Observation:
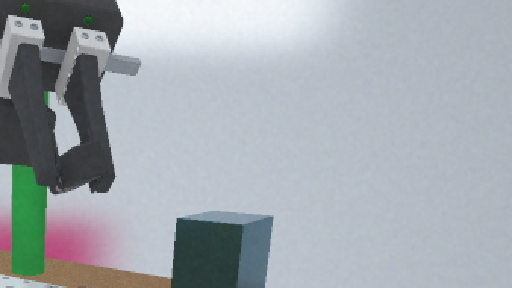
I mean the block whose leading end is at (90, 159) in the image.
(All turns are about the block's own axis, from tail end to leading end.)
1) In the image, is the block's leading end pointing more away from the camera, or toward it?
toward
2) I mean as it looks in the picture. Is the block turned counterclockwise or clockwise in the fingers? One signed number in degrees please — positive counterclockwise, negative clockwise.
20
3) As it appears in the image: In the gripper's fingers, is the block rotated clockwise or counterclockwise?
counterclockwise
